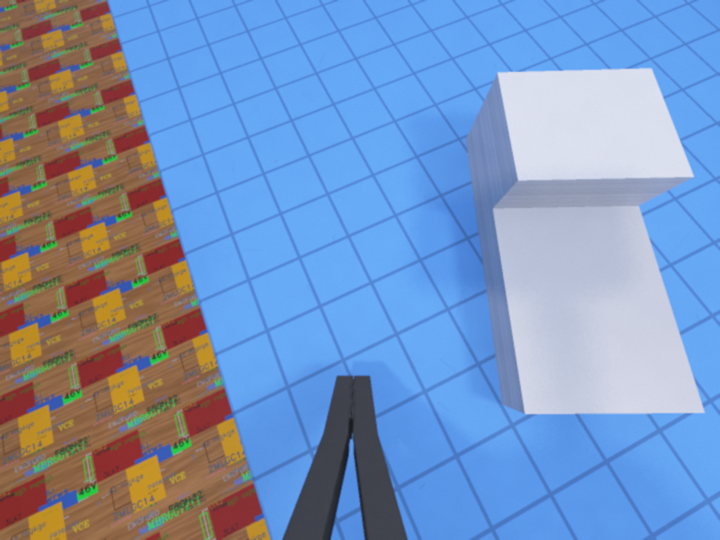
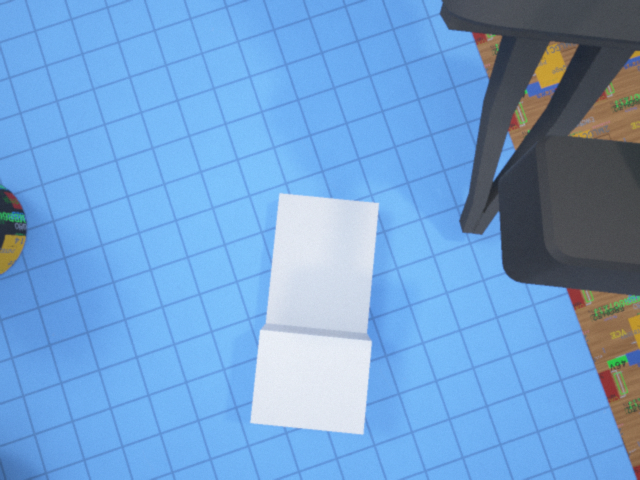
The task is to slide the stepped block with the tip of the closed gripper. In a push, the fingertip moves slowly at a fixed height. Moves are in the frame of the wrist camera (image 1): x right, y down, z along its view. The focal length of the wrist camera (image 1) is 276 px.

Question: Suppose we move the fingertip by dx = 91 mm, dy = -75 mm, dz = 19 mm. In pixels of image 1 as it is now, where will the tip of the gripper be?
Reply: (560, 199)

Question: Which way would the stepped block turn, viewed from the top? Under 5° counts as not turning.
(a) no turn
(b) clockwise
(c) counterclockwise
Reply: a
